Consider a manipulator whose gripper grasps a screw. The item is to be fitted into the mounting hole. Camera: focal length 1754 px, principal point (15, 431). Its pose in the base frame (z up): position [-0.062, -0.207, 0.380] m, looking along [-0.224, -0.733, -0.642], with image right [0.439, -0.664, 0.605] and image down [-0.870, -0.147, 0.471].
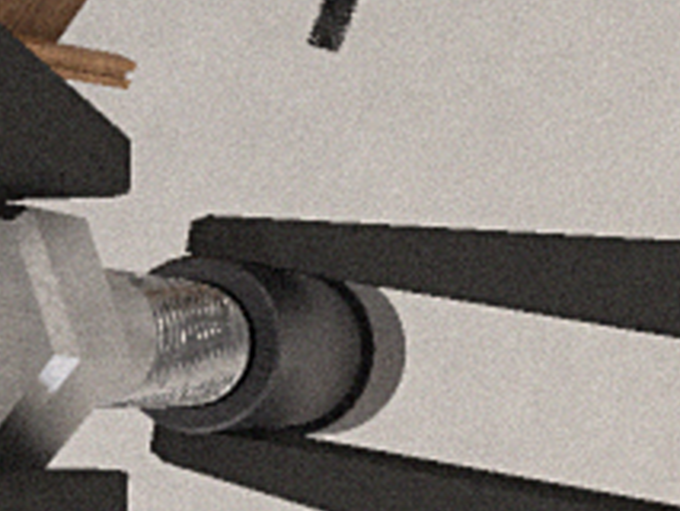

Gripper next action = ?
It's lined up and straight, so push it straight in.

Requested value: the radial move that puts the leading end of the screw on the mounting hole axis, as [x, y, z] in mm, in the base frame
[0.0, 0.0, 0.0]

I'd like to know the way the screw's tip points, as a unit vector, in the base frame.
[0.00, -0.94, -0.35]

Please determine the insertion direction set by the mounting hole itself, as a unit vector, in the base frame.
[0.00, -0.94, -0.35]
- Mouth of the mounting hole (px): (194, 343)
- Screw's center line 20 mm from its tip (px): (119, 339)
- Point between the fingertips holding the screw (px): (36, 333)
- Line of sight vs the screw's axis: 19°
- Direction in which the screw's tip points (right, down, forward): [0.41, -0.03, 0.91]
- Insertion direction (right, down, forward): [0.41, -0.03, 0.91]

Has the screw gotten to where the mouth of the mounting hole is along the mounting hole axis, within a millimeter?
Yes
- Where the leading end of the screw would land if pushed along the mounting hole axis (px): (194, 343)
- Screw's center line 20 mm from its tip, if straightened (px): (119, 339)
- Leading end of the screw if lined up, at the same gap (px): (193, 343)
